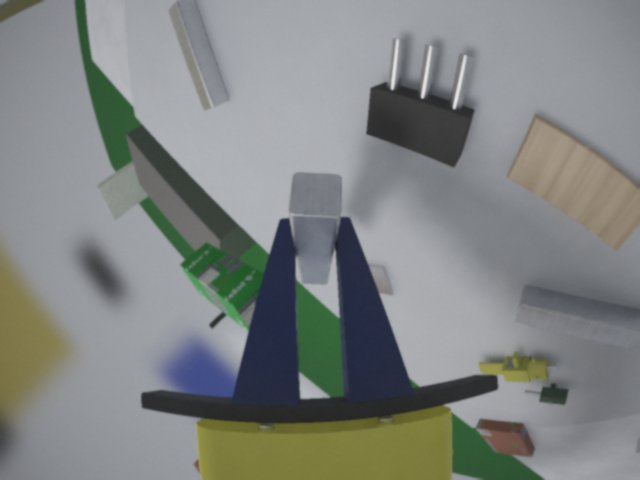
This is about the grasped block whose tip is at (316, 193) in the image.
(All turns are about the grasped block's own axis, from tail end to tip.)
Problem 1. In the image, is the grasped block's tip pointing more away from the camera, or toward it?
Toward
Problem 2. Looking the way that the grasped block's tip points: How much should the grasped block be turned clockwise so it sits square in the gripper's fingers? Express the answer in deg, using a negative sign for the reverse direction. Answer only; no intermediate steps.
6
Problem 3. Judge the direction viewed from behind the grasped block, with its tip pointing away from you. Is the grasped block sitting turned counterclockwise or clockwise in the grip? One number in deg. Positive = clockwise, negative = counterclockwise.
-6
